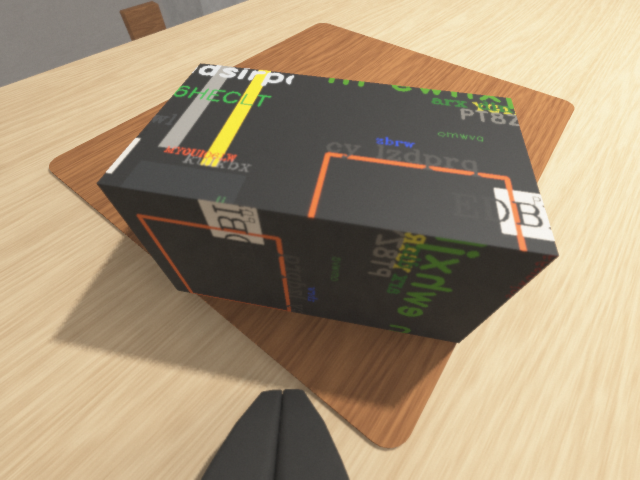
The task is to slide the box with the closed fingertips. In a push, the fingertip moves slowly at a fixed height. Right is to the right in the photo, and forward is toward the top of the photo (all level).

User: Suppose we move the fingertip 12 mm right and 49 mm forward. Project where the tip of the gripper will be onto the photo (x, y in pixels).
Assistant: [318, 274]

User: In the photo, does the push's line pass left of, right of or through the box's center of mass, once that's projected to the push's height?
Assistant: Through it

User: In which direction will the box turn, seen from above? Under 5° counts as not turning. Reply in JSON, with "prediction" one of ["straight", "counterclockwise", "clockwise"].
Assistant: {"prediction": "straight"}

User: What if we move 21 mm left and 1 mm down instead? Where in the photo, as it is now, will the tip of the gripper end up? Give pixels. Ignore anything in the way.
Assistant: [223, 396]
